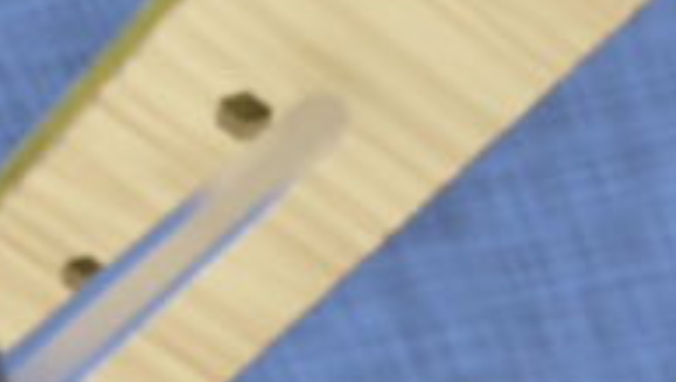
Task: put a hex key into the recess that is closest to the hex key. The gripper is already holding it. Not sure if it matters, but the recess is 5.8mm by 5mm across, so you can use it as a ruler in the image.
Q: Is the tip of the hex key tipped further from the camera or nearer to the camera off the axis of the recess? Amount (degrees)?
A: Further, 11°
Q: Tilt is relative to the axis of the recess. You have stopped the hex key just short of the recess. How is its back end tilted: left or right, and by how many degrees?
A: Left, 15°
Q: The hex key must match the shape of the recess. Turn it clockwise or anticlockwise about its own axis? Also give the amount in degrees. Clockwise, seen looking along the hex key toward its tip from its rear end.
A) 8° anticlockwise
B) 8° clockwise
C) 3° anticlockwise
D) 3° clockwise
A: A
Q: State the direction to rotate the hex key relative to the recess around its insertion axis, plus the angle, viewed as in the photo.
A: counterclockwise, 8°
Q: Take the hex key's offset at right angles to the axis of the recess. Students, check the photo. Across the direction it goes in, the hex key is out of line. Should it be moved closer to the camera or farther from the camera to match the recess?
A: Farther
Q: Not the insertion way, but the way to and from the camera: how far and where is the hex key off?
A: 4.4 mm too close to the camera
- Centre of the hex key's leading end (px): (324, 117)
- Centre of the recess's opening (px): (243, 116)
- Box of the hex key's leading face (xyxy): [298, 91, 351, 142]
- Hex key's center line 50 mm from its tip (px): (81, 332)
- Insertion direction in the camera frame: [0.30, -0.64, 0.71]
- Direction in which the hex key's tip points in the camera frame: [0.50, -0.40, 0.77]
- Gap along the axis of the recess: 3.0 mm
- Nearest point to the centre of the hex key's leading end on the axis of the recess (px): (237, 135)
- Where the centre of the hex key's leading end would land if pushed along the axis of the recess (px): (330, 98)
